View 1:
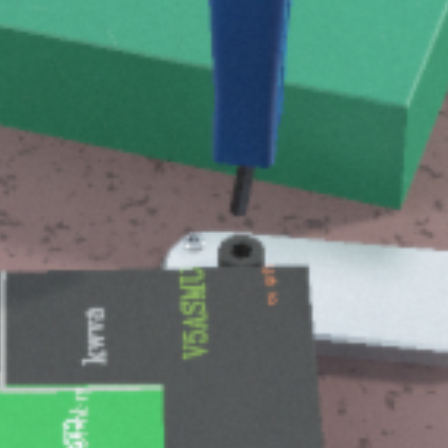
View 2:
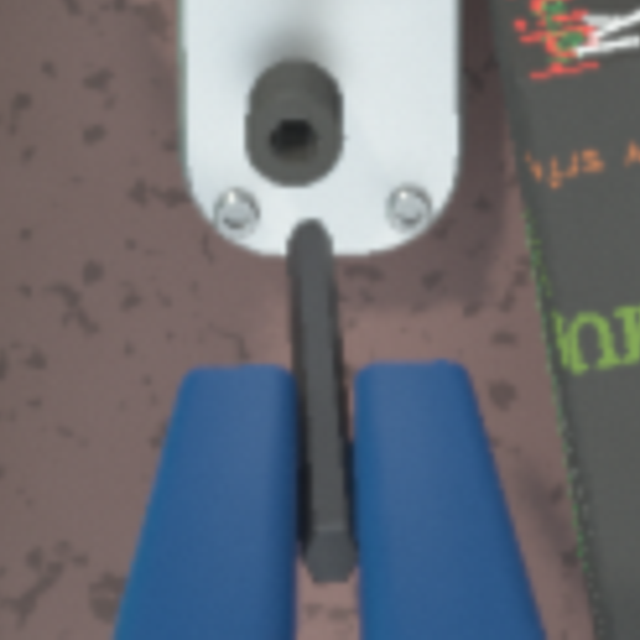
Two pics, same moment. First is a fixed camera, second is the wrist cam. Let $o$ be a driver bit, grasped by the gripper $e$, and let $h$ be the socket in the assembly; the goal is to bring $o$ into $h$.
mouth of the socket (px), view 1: [241, 249]
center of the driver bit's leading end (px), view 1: [238, 210]
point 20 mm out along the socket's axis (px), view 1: [243, 175]
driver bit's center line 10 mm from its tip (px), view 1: [244, 175]
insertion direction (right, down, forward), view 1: [0.07, 0.71, 0.70]
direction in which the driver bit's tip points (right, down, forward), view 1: [-0.04, 0.66, 0.75]
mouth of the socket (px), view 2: [294, 142]
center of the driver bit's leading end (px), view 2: [309, 238]
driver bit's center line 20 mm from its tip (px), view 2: [320, 407]
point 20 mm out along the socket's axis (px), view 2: [290, 304]
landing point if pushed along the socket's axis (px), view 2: [309, 149]
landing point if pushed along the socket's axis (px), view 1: [237, 254]

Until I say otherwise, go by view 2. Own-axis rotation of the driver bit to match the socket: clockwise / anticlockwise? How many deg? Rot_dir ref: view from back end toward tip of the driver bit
Unclear from this view: somewhere between 21.0 degrees clockwise and 9.0 degrees anticlockwise. I'd look again from closer, or from another side.

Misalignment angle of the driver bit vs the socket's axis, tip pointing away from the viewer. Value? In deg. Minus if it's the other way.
6.9

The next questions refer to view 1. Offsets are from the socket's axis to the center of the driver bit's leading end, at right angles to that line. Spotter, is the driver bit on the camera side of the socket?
Yes
